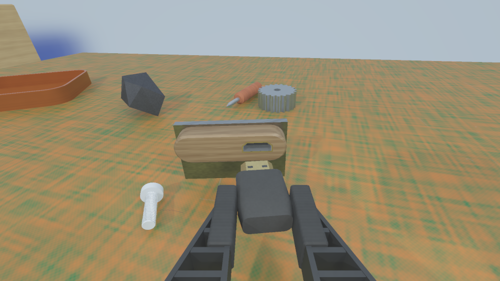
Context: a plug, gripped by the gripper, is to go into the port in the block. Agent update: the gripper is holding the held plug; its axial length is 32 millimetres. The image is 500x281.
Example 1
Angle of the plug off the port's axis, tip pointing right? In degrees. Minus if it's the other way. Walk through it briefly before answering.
Tip at (256, 164)
30 mm back along its center line: (266, 218)
If it were straight, that would be at (258, 219)
The difference has a component of 8.5 px right
At about 3.0 px/mm, that's 8.5 / 3.0 = 2.8 mm
Its rear end leans asin(2.8 / 30) = 5° that way, so its tip points left
=> -5
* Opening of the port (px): (257, 147)
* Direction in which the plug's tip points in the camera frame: [-0.09, -0.50, 0.86]
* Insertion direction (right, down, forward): [0.00, -0.51, 0.86]
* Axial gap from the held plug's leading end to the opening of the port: 16.0 mm
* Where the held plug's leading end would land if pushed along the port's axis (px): (255, 145)
